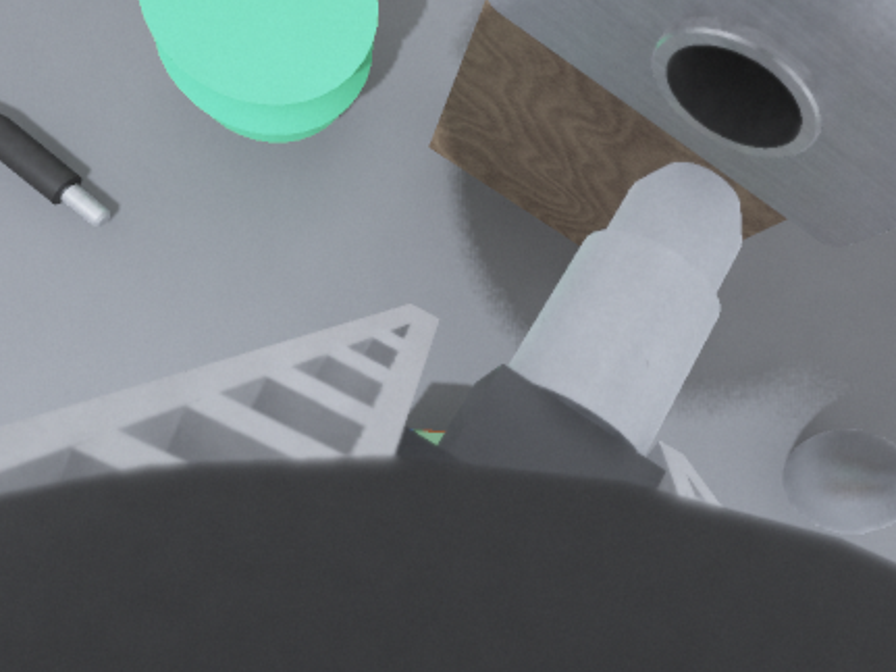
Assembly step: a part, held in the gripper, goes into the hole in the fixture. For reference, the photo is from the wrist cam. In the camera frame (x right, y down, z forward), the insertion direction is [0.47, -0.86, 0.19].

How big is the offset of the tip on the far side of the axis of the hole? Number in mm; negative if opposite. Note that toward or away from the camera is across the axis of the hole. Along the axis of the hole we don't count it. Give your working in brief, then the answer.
Tip at (699, 193), hole at (732, 99)
Gap along the axis ≈ 9.9 mm
Pushed straight in, it lands at (729, 139)
Its miss has a component of 36.5 px farther from the camera
Scale that way ≈ 3.71 px/mm
Offset = 36.5 / 3.71 = 9.8 mm
Answer: 9.8
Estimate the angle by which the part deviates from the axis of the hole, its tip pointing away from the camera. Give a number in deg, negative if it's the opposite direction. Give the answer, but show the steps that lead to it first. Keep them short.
If it were straight, the part would be seen about 65° from end-on
It's seen about 57° from end-on
Its tail end leans 65 - 57 = 8° closer to the camera, so its tip points farther from the camera
Answer: 8
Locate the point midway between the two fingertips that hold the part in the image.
(545, 394)
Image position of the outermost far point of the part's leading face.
(687, 214)
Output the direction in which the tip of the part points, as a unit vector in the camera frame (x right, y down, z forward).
[0.46, -0.83, 0.31]
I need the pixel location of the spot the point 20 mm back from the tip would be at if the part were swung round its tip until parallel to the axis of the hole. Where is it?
(637, 309)
